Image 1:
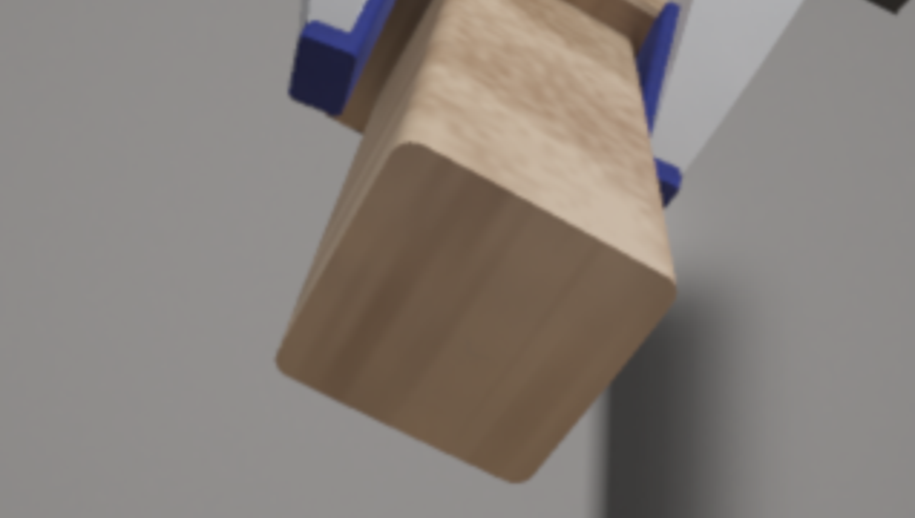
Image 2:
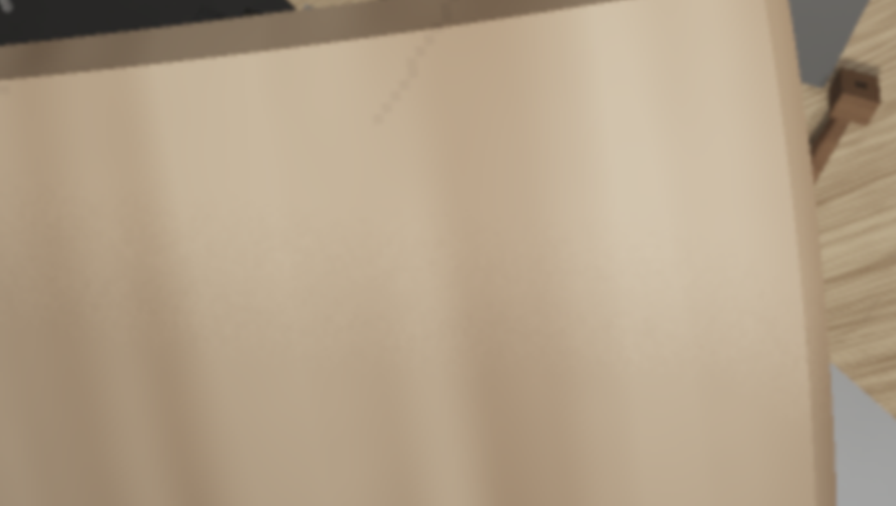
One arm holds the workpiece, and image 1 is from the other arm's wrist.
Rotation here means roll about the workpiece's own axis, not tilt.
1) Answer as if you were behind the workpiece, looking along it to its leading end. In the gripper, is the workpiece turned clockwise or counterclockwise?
Counterclockwise
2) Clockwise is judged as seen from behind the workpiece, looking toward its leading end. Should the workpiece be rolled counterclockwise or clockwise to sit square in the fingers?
Clockwise
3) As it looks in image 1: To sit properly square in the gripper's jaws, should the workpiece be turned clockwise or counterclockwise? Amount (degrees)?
8.0 degrees counterclockwise
